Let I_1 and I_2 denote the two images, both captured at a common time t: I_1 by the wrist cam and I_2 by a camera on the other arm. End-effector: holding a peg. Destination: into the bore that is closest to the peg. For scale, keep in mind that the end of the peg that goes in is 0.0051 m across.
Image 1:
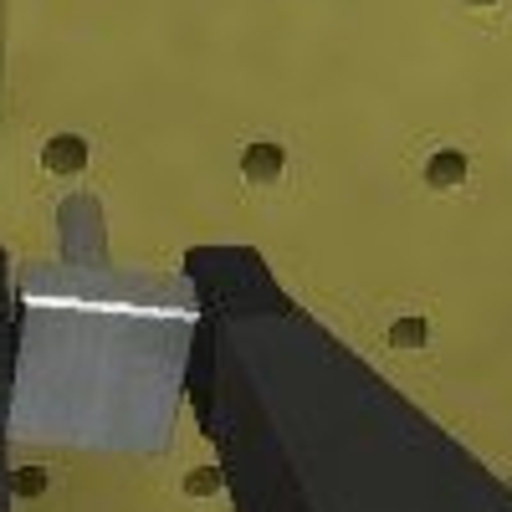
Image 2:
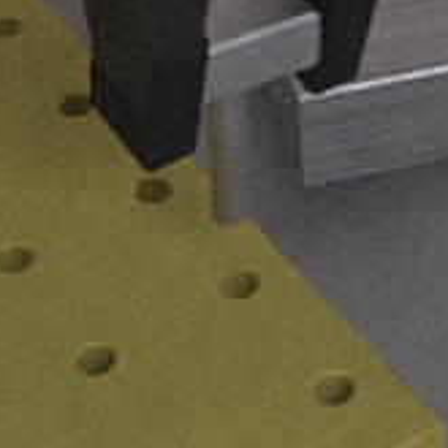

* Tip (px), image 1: (80, 212)
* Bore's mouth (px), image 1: (65, 157)
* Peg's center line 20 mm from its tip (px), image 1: (91, 311)
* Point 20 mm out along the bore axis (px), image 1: (89, 242)
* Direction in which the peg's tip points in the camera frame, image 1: [0.02, -0.48, 0.88]
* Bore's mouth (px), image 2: (238, 283)
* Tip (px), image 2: (230, 213)
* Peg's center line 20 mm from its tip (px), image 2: (226, 85)
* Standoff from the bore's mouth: 13.2 mm
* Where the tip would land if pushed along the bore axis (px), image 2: (238, 282)
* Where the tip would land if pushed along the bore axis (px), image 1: (64, 158)
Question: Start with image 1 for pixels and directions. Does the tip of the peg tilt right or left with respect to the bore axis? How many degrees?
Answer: 5° right
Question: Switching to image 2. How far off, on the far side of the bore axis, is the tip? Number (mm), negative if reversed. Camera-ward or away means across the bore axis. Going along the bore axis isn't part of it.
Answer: 0.1
